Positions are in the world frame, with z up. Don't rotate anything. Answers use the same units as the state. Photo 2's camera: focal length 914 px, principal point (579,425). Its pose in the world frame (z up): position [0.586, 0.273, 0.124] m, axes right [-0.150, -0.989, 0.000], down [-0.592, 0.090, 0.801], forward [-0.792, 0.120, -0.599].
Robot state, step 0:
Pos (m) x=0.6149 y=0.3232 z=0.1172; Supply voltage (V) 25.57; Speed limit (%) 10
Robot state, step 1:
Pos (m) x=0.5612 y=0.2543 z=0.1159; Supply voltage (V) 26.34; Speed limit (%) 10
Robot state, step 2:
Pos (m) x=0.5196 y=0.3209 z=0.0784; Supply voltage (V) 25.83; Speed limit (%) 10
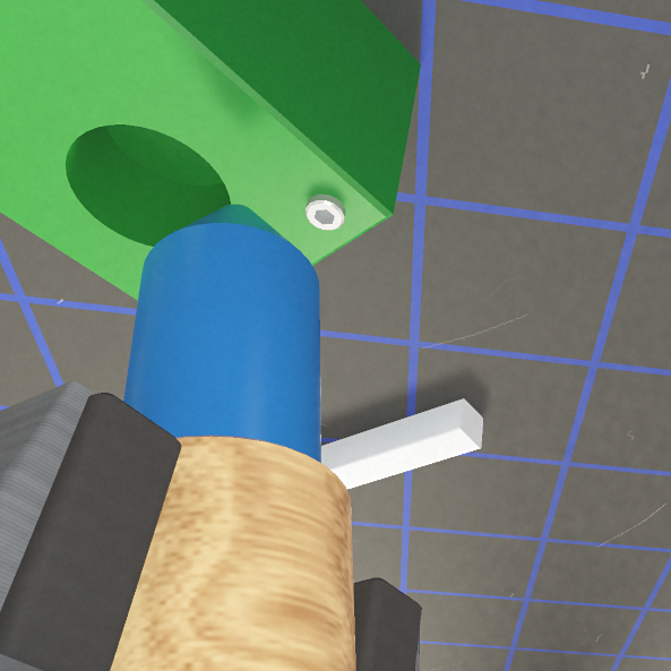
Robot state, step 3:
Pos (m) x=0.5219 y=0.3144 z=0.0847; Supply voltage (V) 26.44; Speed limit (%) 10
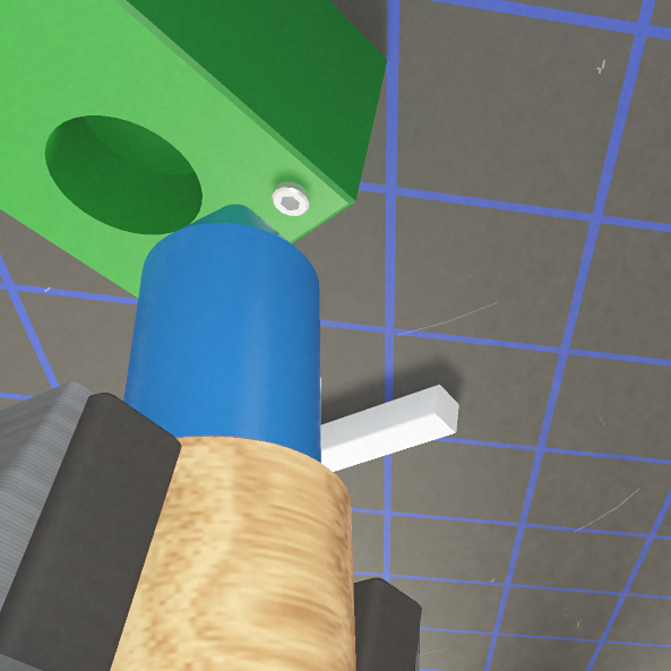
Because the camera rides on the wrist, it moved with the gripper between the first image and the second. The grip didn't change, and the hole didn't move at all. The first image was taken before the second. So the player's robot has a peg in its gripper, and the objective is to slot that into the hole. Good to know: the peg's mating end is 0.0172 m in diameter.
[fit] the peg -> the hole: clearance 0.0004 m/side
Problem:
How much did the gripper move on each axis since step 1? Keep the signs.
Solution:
x=-0.0393 y=0.0601 z=-0.0312
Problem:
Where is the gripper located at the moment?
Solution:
x=0.5219 y=0.3144 z=0.0847
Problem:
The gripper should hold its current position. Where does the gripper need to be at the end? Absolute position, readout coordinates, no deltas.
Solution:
x=0.5219 y=0.3144 z=0.0847
